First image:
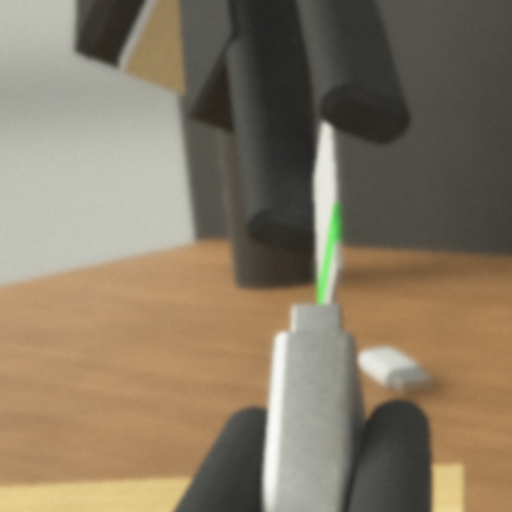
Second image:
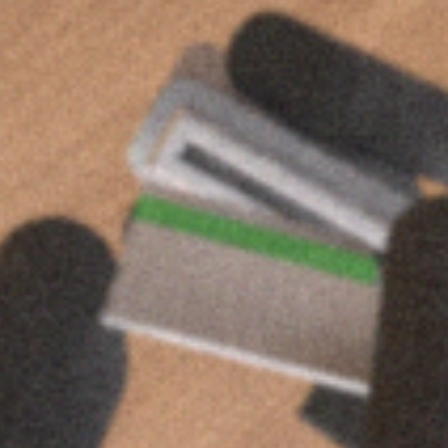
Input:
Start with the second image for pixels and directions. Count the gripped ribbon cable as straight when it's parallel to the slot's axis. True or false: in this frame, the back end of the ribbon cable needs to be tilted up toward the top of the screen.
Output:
True

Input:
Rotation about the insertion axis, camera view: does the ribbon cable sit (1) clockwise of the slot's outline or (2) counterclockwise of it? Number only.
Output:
2

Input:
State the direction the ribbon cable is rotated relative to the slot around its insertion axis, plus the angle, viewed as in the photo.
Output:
counterclockwise, 14°

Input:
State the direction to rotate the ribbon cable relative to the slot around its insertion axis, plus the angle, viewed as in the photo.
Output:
clockwise, 14°

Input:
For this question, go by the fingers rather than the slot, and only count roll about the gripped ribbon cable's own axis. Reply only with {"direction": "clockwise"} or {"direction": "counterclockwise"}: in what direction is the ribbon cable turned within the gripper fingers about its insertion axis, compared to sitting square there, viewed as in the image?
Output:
{"direction": "clockwise"}

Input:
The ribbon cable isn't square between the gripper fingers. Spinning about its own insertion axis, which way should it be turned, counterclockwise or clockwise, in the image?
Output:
counterclockwise

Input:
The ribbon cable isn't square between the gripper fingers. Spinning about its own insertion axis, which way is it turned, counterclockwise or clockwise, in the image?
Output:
clockwise

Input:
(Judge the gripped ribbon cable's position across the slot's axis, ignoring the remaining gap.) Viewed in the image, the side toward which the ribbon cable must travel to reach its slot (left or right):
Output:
Right

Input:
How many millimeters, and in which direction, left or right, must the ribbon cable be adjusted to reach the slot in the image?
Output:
2 mm, right

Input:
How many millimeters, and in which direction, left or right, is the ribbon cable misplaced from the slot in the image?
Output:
2 mm, left

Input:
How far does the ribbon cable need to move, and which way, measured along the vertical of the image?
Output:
1 mm toward the bottom

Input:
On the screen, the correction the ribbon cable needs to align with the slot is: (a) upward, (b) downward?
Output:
(b) downward
